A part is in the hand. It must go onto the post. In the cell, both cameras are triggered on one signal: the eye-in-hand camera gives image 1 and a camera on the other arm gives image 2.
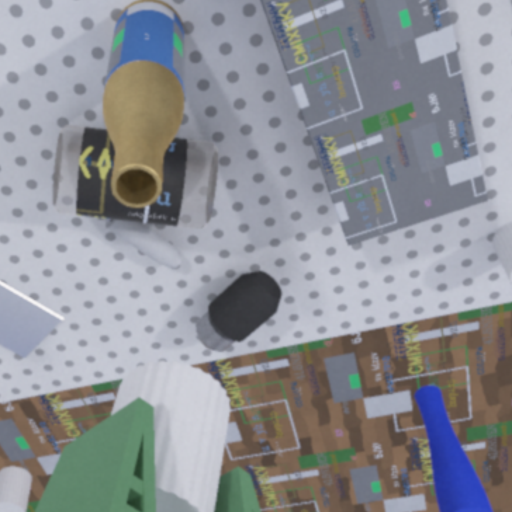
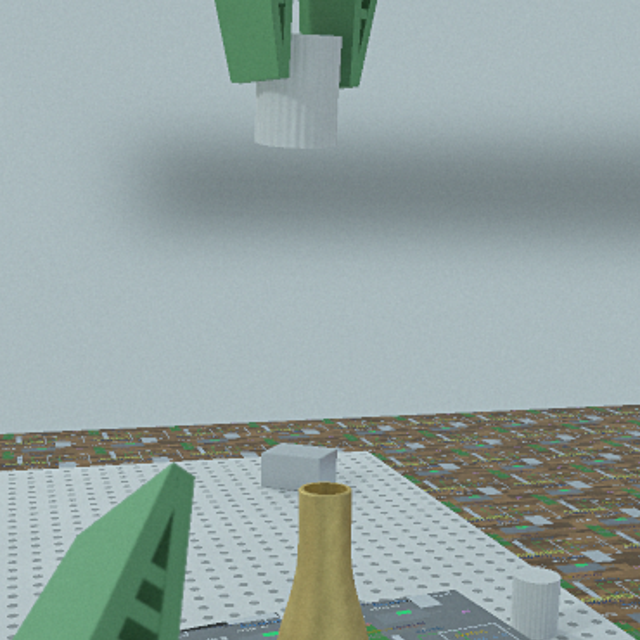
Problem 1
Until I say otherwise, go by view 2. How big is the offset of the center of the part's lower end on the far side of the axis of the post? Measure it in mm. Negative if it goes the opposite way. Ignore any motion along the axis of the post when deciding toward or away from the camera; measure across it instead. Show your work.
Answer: View 2: leading end at (295, 143), post at (325, 488)
View 1: leading end at (174, 400), post at (136, 186)
Let g be the gap along the axis, d the offset away from view 2's camera, and s the offset to the right in view 2
s ≈ -8.3 mm
In view 2 it looks 81.9 mm out along the axis: 0.96 g + 0.27 d = 81.9
In view 1 it looks 9.5 mm across the axis (right is positive): 0.99 d + 0.1 s = 9.5
Solving: g = 82.4 mm, d = 10.4 mm
Final answer: +10.4
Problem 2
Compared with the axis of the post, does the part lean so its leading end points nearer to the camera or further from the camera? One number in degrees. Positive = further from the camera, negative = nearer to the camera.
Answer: +9
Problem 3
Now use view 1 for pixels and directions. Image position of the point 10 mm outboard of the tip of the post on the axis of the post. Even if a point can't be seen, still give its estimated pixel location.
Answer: (134, 208)
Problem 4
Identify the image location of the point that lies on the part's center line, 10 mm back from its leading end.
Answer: (163, 446)
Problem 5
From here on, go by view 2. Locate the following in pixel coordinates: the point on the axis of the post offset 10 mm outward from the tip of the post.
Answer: (326, 448)
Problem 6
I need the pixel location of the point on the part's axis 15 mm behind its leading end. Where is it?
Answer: (298, 77)
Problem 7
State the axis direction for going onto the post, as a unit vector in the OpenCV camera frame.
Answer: [-0.01, 0.98, 0.20]
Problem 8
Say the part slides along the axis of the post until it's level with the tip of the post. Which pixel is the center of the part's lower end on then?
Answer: (292, 477)
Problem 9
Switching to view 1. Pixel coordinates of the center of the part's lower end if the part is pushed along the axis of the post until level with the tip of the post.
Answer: (176, 158)
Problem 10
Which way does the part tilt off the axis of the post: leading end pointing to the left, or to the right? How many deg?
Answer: 9 degrees right
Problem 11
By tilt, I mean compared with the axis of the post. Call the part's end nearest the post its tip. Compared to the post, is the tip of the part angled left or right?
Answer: Right.
